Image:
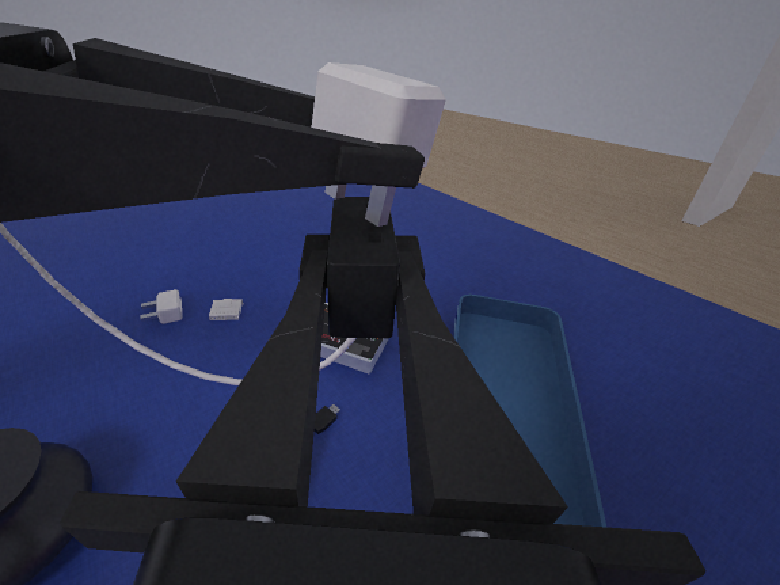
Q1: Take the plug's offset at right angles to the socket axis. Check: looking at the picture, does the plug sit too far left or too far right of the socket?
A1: Too far left

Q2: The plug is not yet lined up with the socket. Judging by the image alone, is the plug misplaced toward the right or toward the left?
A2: Toward the left

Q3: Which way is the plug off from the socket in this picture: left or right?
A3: left

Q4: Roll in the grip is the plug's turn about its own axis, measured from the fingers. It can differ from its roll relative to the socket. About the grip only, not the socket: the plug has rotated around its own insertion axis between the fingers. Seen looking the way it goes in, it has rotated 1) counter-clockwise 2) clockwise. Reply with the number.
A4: 1

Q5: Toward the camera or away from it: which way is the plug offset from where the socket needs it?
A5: Away

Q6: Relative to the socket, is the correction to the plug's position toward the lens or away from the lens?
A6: Toward the lens

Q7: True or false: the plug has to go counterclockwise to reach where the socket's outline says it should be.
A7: False.

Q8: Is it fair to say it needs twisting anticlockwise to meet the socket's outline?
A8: No

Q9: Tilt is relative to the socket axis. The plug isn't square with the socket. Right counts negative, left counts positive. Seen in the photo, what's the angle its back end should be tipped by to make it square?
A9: 9°

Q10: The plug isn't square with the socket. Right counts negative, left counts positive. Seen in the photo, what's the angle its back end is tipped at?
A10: -9°
